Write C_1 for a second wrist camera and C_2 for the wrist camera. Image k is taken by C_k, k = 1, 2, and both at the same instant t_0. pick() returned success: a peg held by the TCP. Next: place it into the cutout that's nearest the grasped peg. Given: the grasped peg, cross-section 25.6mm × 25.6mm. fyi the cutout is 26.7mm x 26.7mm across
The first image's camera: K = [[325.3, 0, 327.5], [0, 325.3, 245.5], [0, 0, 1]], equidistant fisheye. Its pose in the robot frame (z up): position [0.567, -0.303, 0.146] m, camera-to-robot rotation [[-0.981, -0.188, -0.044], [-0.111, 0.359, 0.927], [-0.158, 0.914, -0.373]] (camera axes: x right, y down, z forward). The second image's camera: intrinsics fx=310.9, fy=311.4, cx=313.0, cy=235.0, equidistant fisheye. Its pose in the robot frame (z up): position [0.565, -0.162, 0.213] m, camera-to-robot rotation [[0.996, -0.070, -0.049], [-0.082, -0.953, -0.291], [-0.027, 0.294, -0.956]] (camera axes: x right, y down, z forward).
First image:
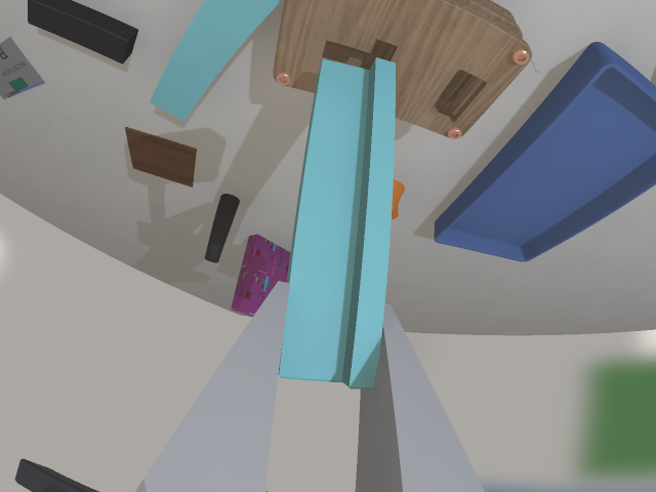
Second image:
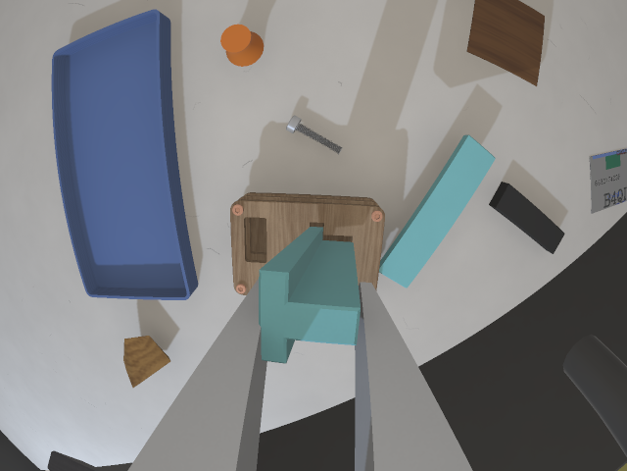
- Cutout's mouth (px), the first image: (354, 60)
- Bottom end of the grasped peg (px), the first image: (352, 73)
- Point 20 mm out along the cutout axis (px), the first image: (349, 90)
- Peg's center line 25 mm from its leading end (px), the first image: (347, 125)
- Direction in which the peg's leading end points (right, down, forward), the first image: [0.11, -0.97, 0.20]
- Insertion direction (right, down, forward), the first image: [0.16, -0.91, 0.37]
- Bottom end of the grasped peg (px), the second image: (330, 249)
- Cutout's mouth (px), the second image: (330, 244)
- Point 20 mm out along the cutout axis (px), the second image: (331, 255)
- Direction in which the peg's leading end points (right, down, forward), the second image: [0.11, -0.13, 0.99]
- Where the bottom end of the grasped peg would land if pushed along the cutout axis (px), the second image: (330, 244)
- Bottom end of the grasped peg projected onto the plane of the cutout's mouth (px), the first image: (355, 60)

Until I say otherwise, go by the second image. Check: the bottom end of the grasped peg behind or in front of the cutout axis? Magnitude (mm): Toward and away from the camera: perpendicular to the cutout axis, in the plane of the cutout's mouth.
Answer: 0.0 mm

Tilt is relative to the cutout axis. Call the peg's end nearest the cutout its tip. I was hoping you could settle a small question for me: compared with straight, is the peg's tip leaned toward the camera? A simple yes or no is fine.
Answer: No

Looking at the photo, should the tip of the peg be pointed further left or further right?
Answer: It should be pointed further left.

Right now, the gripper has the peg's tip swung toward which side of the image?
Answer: Right

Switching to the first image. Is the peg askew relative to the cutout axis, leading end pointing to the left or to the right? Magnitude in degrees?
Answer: 4° left

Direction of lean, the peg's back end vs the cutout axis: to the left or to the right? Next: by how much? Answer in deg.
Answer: 4° right
